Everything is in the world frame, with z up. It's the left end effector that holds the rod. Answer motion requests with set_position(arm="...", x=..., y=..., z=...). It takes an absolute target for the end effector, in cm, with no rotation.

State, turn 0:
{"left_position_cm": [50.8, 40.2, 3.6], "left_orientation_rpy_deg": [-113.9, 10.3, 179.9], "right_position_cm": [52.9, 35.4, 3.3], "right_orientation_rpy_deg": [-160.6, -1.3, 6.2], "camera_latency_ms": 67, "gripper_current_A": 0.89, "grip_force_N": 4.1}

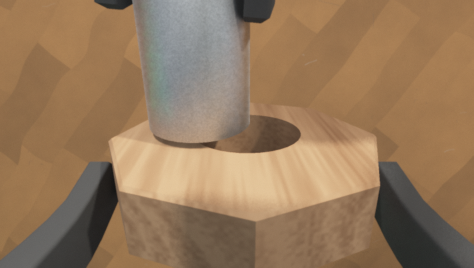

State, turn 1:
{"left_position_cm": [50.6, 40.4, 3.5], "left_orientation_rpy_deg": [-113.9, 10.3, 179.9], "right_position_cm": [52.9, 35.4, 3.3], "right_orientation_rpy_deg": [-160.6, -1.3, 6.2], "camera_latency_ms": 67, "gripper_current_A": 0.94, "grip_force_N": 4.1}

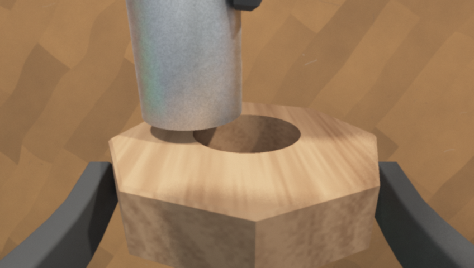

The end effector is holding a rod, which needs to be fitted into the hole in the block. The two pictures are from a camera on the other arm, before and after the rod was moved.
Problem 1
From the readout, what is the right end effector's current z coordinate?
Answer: 3.3 cm

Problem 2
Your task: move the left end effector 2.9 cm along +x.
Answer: set_position(arm="left", x=53.5, y=40.4, z=3.5)
